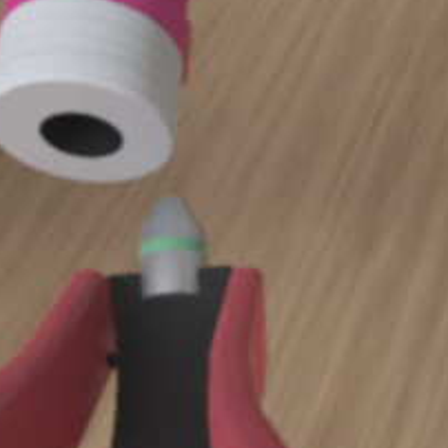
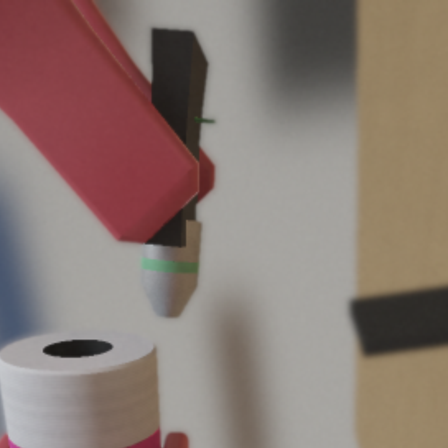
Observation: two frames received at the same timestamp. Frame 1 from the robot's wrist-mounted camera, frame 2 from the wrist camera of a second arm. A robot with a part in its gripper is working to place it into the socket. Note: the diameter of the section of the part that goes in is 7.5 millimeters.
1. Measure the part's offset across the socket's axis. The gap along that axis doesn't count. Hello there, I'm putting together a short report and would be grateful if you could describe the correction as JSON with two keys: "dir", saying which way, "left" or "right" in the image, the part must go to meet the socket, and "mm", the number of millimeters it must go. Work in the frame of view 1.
{"dir": "left", "mm": 10.2}
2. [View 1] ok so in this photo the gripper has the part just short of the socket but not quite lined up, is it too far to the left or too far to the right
too far to the right
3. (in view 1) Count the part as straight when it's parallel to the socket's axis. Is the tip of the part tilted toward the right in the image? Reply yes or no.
no
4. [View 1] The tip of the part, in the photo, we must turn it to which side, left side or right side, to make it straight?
right
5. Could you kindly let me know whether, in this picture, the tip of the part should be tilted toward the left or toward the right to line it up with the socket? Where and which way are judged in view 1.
The tip should be tilted toward the right.
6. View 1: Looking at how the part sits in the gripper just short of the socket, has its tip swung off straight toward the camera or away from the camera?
Its tip has swung 3.2° toward the camera.
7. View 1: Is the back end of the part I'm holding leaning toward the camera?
No.
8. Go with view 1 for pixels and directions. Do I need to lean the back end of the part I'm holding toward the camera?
Yes.
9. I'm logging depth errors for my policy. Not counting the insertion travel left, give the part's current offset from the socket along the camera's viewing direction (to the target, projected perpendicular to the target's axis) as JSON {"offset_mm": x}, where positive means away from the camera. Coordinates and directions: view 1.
{"offset_mm": 7.2}
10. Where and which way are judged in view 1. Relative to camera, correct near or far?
Near
